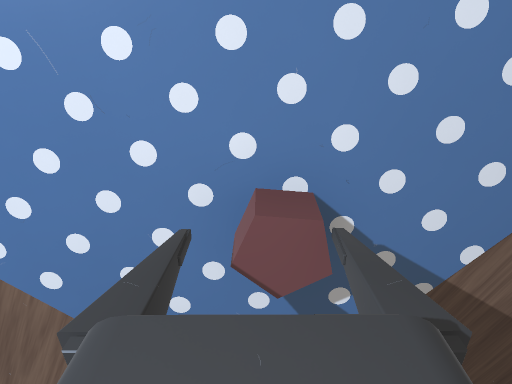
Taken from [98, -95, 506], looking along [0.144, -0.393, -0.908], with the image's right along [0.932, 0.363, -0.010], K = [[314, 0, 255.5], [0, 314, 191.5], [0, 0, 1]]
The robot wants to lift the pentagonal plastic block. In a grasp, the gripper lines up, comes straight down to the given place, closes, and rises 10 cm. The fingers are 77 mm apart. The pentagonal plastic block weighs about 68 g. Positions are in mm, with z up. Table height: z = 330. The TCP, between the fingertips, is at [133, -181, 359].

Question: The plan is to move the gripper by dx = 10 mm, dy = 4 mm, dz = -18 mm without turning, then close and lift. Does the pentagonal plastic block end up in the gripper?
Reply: Yes
